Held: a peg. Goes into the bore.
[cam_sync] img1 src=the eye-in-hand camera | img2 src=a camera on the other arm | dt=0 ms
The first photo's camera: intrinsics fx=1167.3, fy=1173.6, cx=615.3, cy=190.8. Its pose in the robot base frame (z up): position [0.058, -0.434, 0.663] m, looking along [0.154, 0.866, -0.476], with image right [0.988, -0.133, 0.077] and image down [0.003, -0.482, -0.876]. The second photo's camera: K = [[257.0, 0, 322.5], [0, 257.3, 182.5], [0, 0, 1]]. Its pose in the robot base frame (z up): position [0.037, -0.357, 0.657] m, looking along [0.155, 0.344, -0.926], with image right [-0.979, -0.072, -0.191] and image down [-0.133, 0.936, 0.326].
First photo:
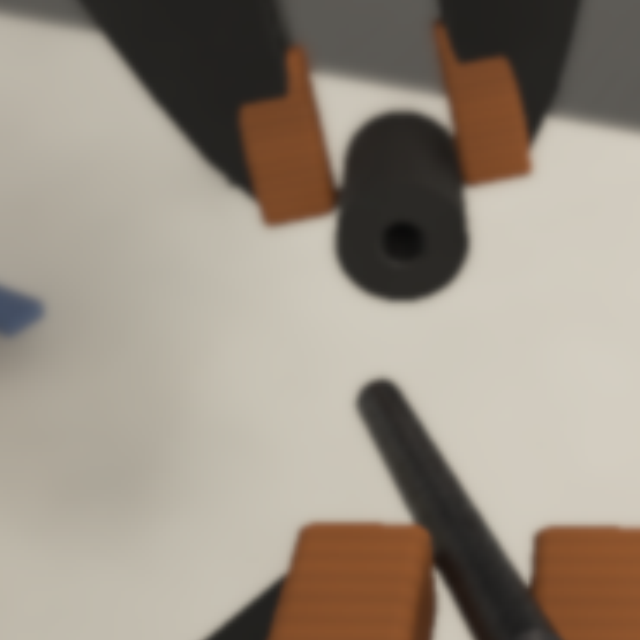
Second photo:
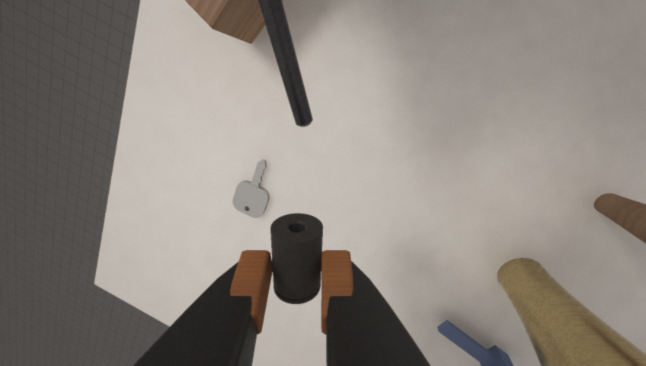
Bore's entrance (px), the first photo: [402, 244]
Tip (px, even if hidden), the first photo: [378, 398]
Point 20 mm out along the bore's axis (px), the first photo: [402, 337]
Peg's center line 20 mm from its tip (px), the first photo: [428, 486]
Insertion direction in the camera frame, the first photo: [-0.16, -0.42, 0.89]
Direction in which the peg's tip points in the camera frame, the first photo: [-0.38, -0.17, 0.91]
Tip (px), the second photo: [305, 124]
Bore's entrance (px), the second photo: [297, 226]
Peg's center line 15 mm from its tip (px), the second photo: [286, 60]
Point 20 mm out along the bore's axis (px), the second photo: [296, 162]
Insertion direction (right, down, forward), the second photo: [-0.04, 0.91, 0.40]
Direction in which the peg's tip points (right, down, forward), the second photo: [0.22, 0.79, 0.57]
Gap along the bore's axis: 30.2 mm
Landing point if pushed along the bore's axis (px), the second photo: [304, 227]
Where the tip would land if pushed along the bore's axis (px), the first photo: [383, 245]

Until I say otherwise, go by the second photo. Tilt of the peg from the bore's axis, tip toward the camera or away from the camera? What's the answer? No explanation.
Away

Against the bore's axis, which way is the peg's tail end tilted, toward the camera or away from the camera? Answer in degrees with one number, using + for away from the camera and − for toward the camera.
-11.0

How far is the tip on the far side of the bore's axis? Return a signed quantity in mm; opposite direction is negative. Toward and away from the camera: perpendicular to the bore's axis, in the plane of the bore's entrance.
-0.4

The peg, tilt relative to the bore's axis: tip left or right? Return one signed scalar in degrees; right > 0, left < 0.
15.7

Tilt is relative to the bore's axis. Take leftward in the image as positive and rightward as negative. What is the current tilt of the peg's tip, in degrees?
-15.7°

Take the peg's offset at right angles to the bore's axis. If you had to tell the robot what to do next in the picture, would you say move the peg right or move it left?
I'd say move it left.

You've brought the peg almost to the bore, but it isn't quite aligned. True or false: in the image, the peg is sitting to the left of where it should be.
False

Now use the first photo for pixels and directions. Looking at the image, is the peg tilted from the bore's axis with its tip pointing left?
Yes

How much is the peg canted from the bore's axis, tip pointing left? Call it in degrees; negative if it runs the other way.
11.8
